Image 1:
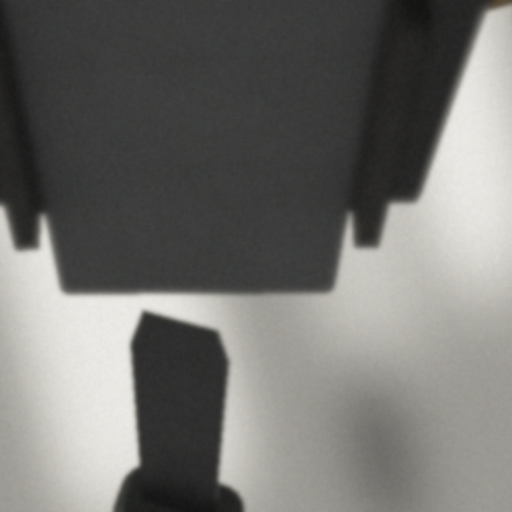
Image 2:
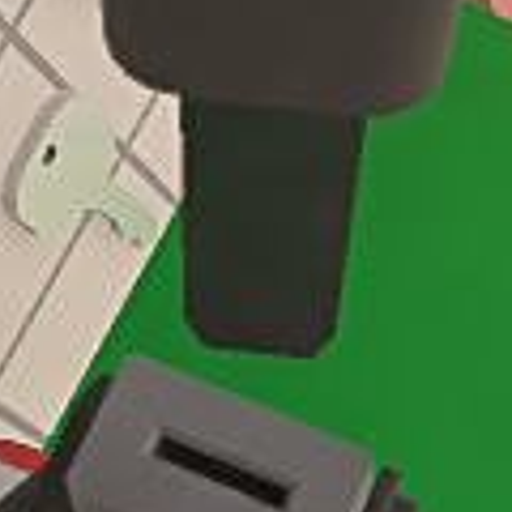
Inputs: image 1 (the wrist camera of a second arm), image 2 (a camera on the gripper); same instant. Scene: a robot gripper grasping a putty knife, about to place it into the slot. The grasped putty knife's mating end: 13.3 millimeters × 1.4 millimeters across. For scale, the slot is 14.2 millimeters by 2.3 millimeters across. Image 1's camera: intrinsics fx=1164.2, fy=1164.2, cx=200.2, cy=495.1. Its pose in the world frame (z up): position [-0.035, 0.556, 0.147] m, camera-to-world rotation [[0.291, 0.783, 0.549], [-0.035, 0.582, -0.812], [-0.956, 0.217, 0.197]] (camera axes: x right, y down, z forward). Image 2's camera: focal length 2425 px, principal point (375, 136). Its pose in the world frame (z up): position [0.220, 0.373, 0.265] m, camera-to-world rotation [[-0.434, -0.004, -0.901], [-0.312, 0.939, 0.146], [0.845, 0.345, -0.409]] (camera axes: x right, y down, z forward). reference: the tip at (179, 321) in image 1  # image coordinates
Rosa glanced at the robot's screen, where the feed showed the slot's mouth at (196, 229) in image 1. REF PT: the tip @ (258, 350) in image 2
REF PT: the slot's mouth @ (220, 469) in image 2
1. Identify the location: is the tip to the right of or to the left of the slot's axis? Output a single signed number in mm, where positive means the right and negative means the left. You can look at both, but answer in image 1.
-2

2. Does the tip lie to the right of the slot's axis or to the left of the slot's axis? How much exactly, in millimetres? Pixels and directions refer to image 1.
left, 2 mm
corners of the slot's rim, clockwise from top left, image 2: (160, 431), (290, 486), (280, 507), (150, 452)
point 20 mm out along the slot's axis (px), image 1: (197, 330)
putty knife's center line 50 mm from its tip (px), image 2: (273, 114)
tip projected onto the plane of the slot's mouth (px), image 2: (260, 435)
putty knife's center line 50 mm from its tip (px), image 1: (178, 475)
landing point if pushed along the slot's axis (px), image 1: (174, 189)

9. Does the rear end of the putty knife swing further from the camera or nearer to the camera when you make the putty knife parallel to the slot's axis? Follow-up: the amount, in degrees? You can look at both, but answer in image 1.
nearer, 1°

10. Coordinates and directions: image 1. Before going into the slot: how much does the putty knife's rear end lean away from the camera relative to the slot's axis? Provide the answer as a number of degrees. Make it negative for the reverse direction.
1

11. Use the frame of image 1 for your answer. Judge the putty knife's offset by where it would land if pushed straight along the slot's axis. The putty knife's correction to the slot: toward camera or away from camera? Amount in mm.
Toward camera, 5 mm.

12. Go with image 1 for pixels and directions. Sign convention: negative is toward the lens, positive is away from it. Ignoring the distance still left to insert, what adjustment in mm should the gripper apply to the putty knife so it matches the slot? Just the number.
-5
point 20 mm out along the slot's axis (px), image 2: (215, 407)
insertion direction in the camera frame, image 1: [0.00, -0.38, -0.92]

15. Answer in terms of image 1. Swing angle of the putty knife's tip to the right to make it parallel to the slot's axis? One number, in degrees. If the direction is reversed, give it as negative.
-1

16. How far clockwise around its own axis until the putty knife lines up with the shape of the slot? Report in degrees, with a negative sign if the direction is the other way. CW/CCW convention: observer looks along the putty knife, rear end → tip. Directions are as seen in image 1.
17
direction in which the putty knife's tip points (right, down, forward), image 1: [0.02, -0.36, -0.93]
